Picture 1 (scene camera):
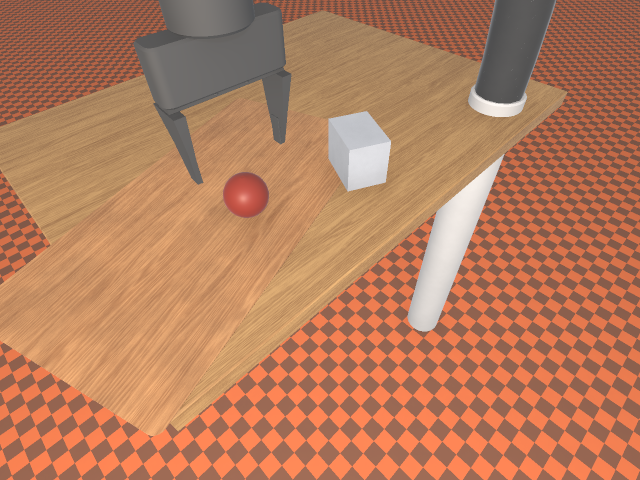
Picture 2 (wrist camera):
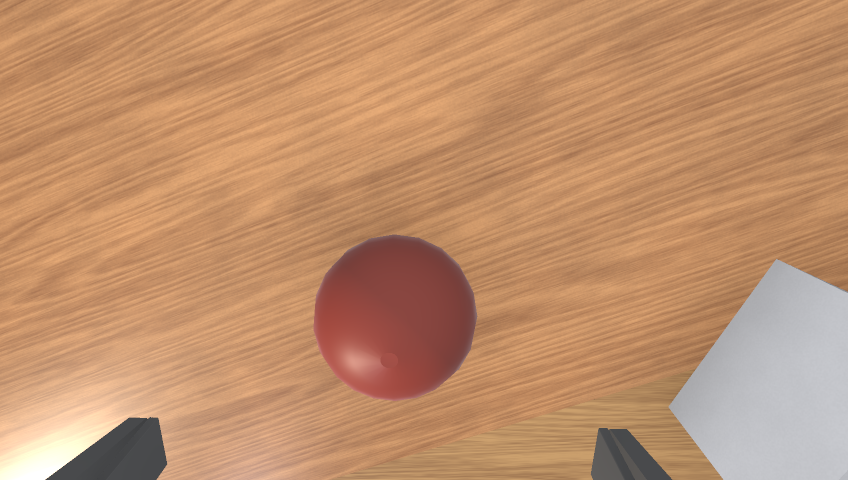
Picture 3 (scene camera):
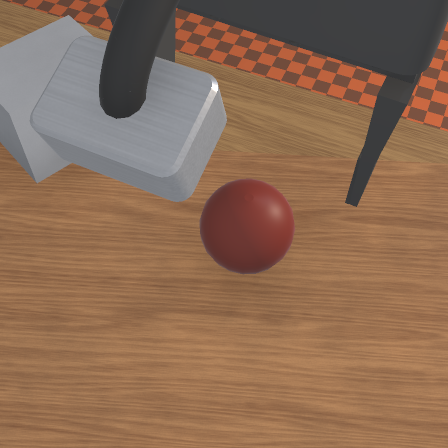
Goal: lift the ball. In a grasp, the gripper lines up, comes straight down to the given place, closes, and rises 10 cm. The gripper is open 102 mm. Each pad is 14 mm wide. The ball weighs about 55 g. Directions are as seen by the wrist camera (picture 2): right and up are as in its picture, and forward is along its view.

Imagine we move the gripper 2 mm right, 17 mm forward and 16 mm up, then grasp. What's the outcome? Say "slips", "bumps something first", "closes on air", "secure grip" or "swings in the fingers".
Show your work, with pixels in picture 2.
Open fingertips: (206, 355) and (577, 363)
Their height above the table: 62 mm
Way in: clear.
Between the pads: nothing. They close 6 mm short of it.
Answer: closes on air
